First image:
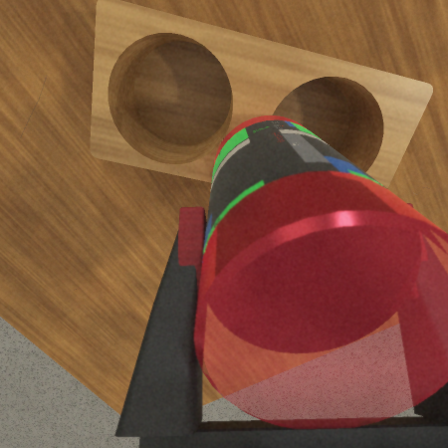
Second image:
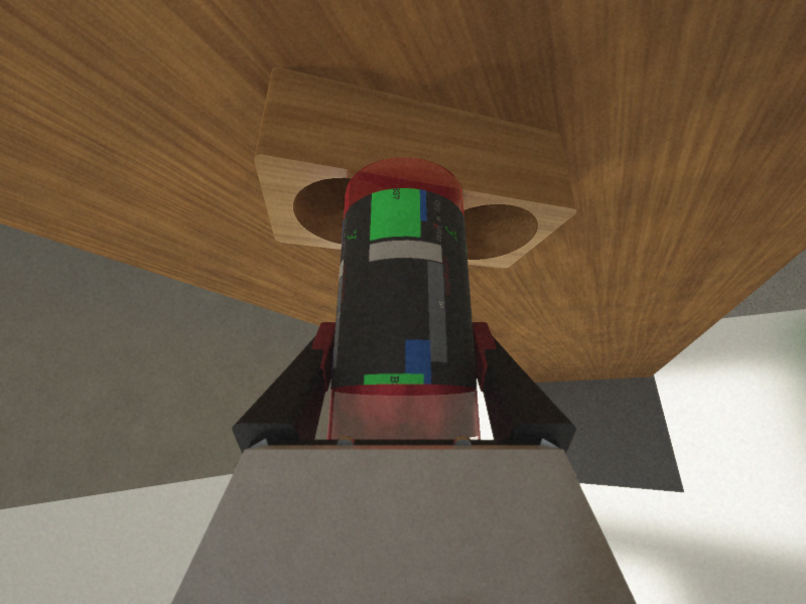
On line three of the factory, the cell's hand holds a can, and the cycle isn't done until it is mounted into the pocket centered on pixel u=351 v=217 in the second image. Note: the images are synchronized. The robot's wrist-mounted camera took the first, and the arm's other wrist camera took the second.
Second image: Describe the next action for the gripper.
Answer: Move the can 30 mm left and 21 mm farther from the camera. Then slide it straight in.
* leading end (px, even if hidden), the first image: [267, 170]
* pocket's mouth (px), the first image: [324, 140]
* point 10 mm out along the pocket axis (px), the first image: [329, 144]
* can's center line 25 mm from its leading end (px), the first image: [273, 184]
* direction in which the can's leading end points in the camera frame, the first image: [-0.01, -0.42, 0.91]
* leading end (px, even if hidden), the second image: [404, 199]
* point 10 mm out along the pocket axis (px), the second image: [350, 231]
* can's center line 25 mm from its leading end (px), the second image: [404, 238]
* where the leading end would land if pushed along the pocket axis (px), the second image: [404, 198]
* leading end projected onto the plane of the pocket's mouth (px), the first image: [267, 170]
